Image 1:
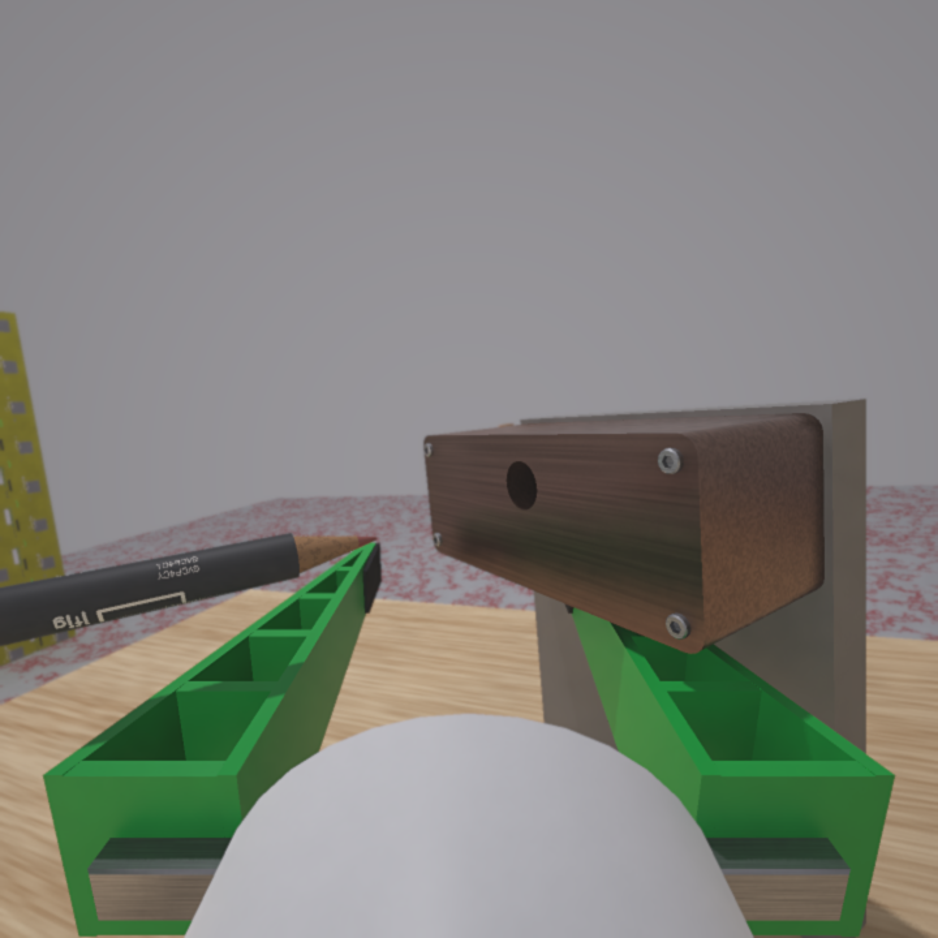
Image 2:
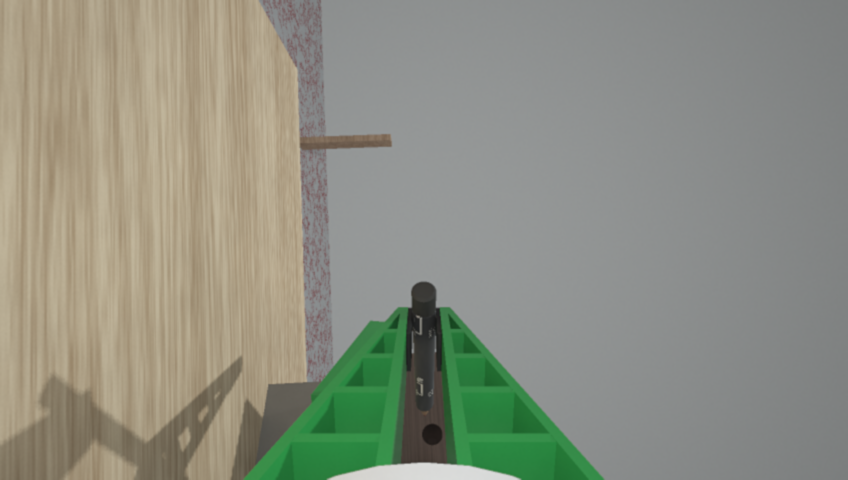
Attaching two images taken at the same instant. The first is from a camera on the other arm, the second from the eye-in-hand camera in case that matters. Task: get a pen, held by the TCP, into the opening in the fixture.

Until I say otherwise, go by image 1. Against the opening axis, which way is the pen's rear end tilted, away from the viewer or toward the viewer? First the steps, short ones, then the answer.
If it were straight, the pen would be seen about 71° from end-on
It's seen about 73° from end-on
Its rear end leans 73 - 71 = 2° away from the viewer, so its leading end points toward the viewer
So: away

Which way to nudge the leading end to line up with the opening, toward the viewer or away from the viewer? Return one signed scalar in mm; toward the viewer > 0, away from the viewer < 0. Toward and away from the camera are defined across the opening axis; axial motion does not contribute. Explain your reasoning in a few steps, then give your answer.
Image 1: leading end at (376, 538), opening at (521, 485)
Image 2: leading end at (424, 415), opening at (432, 434)
Let g be the gap along the axis, d the offset away from image 1's camera, and s the offset downward in image 1
s ≈ 5.6 mm
In image 1 it looks 35.8 mm out along the axis: 0.81 g + 0.59 d - 0.01 s = 35.8
In image 2 it looks 10.1 mm out along the axis: 0.28 g + 0.91 d - 0.32 s = 10.1
Solving: g = 44.8 mm, d = -0.7 mm
So: -0.7

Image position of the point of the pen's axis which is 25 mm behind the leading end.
(263, 561)

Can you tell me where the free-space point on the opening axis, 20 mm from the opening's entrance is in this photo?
(460, 497)

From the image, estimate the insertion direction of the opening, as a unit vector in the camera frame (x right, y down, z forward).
[0.85, -0.14, 0.51]

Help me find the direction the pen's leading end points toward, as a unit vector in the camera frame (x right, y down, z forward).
[0.87, -0.14, 0.47]

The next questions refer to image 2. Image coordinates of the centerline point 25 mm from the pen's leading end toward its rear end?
(424, 398)

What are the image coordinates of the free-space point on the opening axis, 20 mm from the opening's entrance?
(432, 424)

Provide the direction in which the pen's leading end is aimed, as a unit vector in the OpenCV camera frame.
[0.00, 0.66, 0.75]

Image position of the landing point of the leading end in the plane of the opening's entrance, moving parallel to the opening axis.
(424, 437)

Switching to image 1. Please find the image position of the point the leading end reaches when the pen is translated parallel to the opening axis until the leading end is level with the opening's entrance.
(526, 504)

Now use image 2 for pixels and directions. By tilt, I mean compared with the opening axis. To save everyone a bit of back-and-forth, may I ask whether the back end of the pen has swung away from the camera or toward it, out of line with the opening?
Away

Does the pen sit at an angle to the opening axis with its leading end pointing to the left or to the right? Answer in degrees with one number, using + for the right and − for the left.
0
